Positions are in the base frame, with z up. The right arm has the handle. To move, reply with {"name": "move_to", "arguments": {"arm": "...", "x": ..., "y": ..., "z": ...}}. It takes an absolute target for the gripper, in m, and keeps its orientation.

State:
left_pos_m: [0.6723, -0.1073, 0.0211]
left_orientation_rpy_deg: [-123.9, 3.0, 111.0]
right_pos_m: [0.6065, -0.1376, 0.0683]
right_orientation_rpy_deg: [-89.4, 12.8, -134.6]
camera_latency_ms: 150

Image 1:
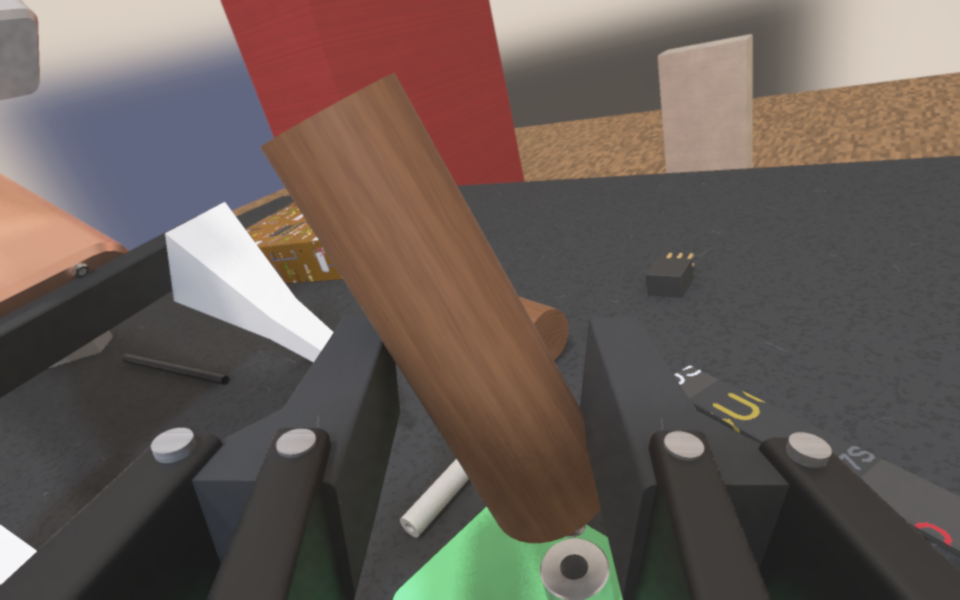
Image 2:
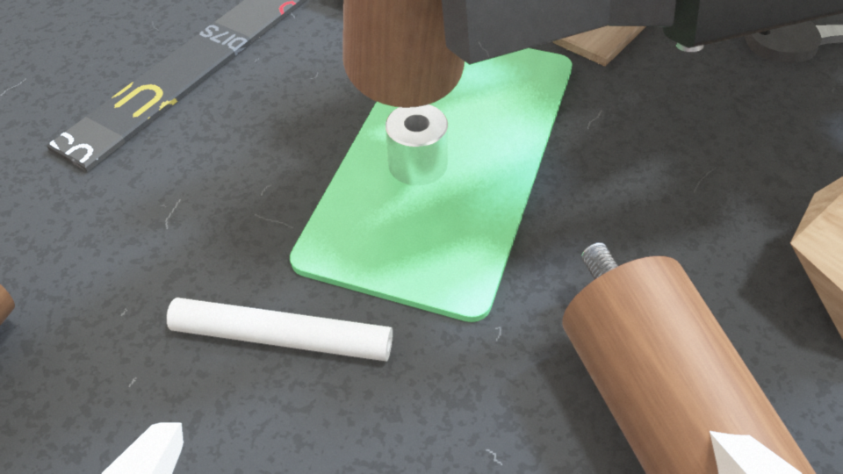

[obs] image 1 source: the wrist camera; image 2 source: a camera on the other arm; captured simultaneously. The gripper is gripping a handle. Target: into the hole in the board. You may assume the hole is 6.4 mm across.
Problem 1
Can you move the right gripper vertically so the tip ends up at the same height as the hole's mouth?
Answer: {"name": "move_to", "arguments": {"arm": "right", "x": 0.6065, "y": -0.1376, "z": 0.0593}}
